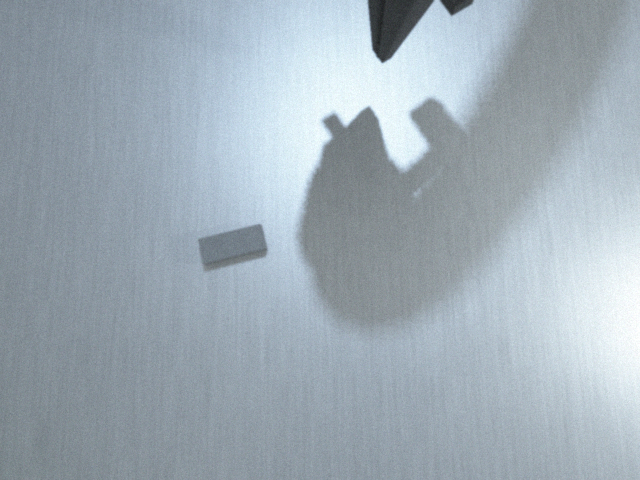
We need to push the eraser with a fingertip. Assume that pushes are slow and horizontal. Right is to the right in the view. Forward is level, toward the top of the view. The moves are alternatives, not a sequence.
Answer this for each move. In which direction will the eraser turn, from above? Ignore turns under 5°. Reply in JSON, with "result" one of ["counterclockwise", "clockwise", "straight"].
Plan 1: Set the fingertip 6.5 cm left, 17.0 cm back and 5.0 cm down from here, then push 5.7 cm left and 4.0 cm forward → {"result": "counterclockwise"}
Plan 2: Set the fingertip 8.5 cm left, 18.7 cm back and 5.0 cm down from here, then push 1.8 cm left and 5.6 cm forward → {"result": "counterclockwise"}
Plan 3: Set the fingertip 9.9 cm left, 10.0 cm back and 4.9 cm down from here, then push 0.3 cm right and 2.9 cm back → {"result": "clockwise"}
